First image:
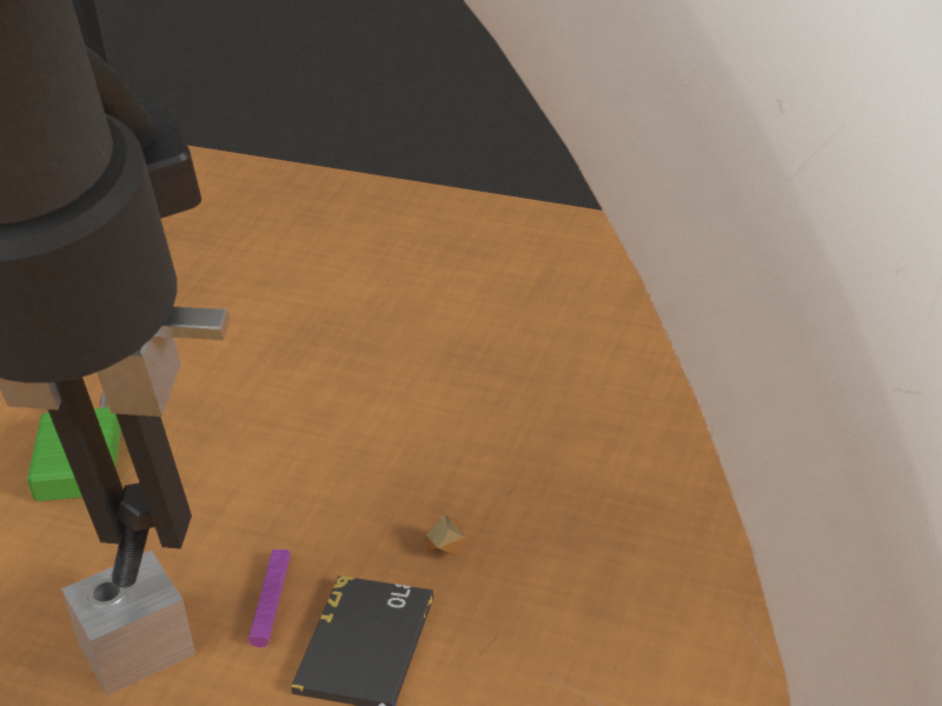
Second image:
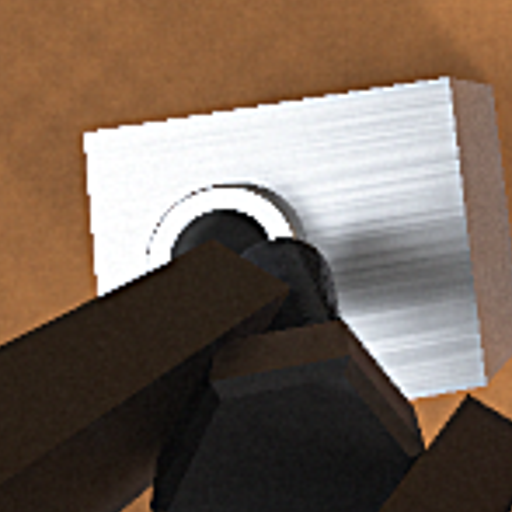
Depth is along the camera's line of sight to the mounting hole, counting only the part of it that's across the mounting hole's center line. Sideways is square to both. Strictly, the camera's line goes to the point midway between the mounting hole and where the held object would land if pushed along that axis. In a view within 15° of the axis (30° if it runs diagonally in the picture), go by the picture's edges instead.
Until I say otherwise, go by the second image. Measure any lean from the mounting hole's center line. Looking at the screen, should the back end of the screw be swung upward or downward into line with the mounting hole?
upward

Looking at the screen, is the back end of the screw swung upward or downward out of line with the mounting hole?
downward

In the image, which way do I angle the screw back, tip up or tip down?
Tip down

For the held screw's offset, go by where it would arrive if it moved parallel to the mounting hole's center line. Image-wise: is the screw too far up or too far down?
Too far down

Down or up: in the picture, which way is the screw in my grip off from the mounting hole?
down

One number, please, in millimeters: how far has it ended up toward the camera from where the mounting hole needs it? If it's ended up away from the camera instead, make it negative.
+6.6 mm

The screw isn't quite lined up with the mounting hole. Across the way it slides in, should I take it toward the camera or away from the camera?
away

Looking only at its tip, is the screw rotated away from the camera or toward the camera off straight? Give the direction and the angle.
Away from the camera, 13.4°
